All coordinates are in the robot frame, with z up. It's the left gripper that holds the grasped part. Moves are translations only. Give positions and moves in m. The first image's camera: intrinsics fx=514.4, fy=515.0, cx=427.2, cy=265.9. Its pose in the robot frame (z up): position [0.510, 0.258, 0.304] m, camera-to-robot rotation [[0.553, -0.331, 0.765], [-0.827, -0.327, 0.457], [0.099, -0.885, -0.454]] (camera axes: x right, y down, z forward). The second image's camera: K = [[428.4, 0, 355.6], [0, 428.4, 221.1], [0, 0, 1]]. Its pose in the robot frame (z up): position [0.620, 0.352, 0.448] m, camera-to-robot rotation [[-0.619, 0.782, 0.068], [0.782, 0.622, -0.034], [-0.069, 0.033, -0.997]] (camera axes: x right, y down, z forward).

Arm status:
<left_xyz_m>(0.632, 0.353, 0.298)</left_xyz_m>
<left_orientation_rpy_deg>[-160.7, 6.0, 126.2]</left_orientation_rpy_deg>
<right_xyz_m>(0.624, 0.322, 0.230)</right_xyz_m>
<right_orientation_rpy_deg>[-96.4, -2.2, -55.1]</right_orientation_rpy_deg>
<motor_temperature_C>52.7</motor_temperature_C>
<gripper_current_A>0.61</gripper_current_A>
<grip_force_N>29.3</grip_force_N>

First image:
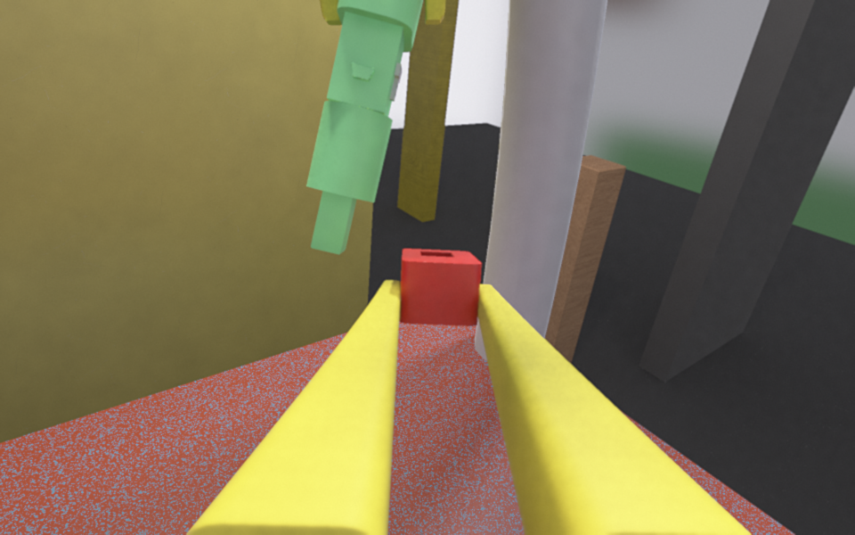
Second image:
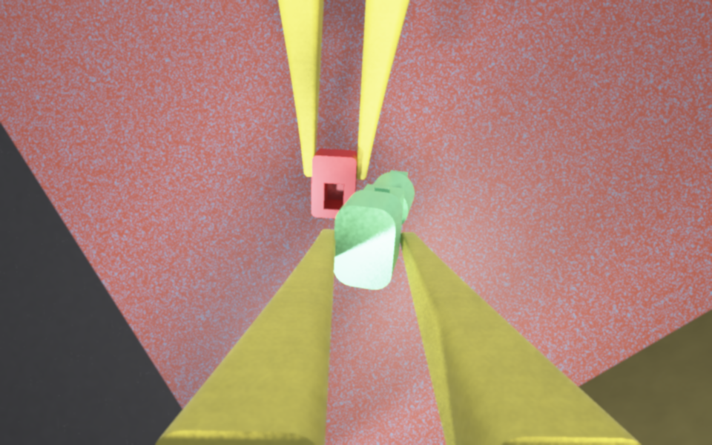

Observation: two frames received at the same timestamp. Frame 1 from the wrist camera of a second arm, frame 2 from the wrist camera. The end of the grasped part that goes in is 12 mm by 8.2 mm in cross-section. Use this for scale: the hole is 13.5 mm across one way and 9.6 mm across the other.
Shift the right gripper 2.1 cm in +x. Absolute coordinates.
(0.645, 0.322, 0.230)
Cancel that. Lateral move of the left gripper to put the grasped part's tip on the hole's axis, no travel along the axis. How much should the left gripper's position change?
(0.025, -0.021, -0.002)
